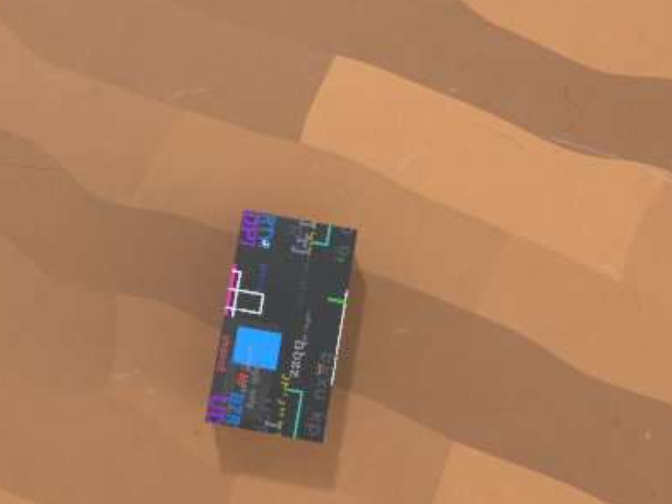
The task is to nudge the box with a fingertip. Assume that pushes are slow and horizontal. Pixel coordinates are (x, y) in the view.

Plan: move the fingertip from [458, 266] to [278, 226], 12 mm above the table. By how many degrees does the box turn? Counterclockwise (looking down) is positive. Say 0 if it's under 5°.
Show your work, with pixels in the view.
In the view, it goes mostly left.
The center of mass is at [280, 323].
The push's line passes above the center of mass.
Pushing left, above the center of mass, turns it counterclockwise.
Answer: 45
